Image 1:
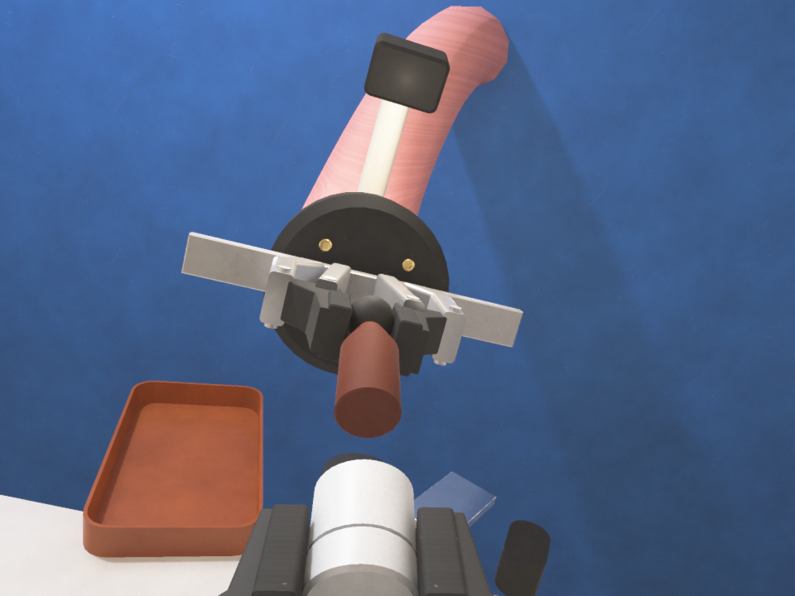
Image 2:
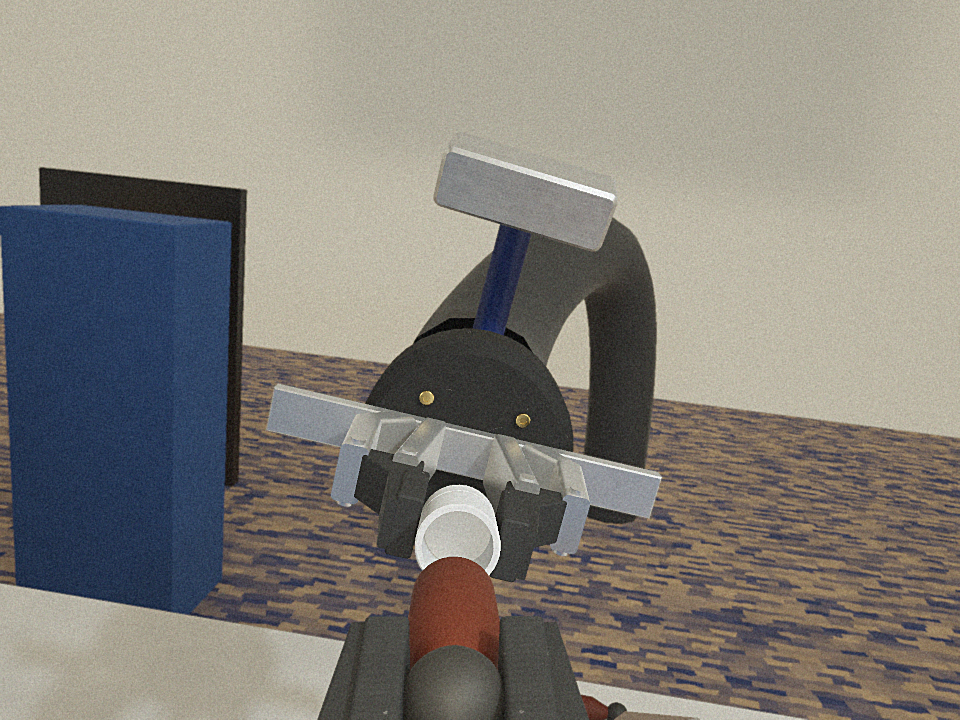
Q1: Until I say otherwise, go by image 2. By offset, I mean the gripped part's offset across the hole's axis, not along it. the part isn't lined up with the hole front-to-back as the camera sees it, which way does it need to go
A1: forward, toward the camera
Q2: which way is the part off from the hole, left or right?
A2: left
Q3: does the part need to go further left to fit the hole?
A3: no
